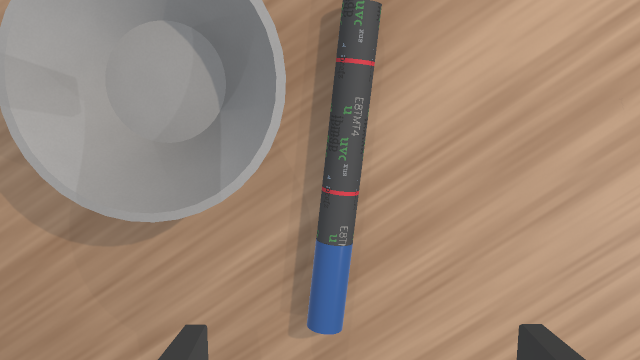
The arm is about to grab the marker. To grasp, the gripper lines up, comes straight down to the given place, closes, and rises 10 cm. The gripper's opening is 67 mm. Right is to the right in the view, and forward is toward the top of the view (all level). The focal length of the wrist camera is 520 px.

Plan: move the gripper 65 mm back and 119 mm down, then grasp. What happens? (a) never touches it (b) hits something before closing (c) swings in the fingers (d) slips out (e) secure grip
a
